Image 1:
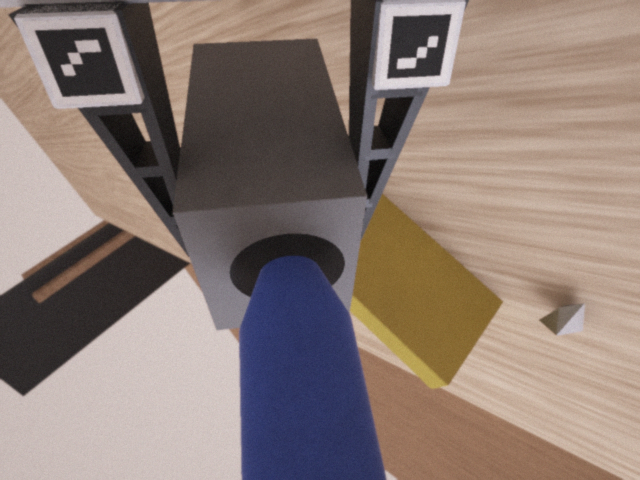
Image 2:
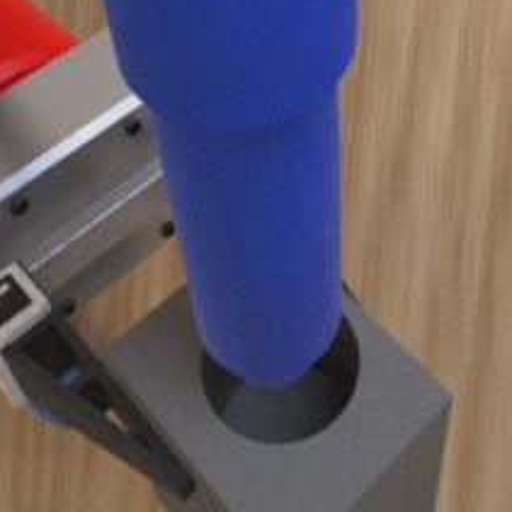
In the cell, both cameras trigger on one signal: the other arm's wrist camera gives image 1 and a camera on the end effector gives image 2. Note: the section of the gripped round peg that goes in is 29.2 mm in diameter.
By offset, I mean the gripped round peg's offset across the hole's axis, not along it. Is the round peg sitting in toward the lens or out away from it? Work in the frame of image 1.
in
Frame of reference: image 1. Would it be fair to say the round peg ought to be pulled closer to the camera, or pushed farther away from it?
pushed
